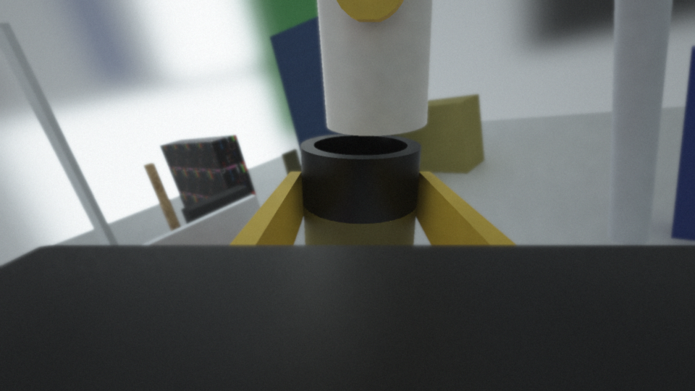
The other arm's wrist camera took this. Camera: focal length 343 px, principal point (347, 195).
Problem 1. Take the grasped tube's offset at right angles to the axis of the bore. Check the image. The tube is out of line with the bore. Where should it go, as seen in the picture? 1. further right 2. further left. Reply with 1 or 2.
2
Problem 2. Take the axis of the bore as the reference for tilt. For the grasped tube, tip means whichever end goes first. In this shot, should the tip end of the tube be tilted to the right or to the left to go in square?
It should be tilted to the left.
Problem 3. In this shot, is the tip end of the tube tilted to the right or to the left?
It's tilted to the right.
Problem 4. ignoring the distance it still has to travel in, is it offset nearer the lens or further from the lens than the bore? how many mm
nearer the lens, 6 mm
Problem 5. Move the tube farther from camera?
Yes
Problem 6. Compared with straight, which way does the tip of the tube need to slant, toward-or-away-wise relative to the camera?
Toward the camera
